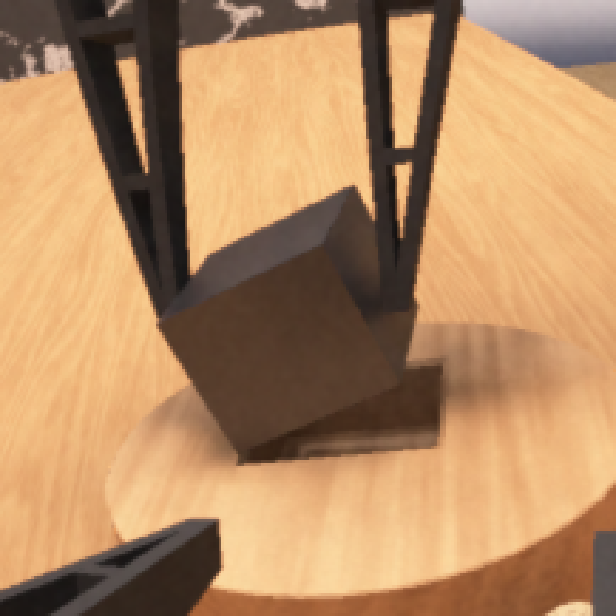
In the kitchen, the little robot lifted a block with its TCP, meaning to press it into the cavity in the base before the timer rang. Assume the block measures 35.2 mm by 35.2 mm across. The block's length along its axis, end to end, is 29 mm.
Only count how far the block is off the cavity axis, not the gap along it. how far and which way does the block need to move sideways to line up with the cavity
2.1 mm right
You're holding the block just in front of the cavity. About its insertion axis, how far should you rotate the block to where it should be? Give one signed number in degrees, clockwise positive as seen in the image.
-3°
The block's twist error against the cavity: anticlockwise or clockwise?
The twist error is clockwise.
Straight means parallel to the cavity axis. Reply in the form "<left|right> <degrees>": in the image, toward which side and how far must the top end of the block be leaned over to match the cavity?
right 20
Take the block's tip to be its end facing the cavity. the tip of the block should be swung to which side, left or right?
left
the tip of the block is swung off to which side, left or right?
right
